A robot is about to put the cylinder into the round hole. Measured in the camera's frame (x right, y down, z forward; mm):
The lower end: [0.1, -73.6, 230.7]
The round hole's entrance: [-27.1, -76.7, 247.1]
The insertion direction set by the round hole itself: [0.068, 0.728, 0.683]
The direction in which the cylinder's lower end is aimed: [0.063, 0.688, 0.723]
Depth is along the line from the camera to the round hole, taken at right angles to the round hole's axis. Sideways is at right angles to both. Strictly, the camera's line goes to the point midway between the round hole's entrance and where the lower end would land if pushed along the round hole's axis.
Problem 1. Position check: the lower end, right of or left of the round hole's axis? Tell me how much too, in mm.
Right, 26.3 mm
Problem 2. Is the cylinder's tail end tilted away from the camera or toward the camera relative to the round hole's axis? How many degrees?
Toward, 3°
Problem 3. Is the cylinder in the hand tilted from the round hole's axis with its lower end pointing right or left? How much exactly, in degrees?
0°
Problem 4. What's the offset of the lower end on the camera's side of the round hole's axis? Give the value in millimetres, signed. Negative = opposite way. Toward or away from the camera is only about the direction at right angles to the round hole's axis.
16.6
